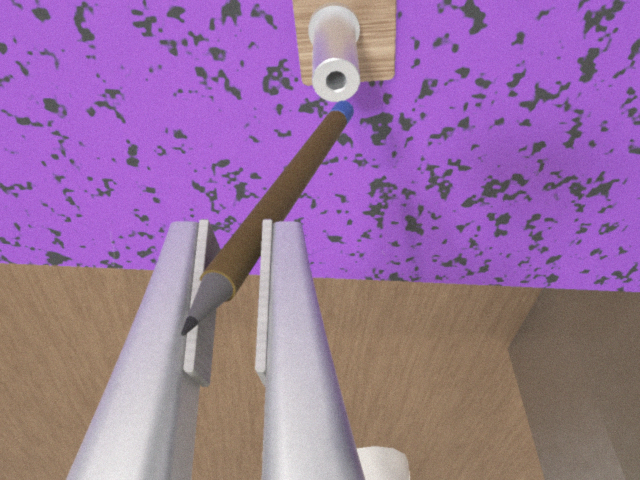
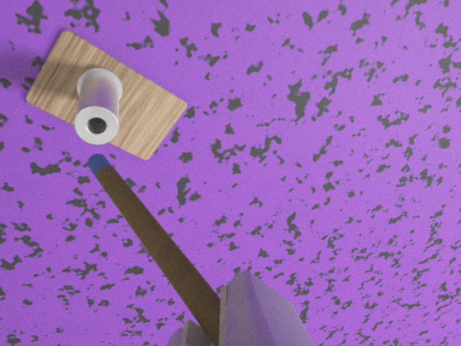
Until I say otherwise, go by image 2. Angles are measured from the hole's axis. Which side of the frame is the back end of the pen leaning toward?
Right
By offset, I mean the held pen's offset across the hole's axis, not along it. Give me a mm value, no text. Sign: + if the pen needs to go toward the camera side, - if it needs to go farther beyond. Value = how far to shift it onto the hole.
3.0
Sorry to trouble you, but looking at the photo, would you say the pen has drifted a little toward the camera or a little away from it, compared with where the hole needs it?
away
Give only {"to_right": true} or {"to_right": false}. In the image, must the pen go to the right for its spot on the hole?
{"to_right": false}
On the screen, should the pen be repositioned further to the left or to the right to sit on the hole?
It should be repositioned further to the left.
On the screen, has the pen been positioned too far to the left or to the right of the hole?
It has been positioned too far to the right.
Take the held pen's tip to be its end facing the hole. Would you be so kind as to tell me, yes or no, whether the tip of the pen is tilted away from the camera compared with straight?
Yes
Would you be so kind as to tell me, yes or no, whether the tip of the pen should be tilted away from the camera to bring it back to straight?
No
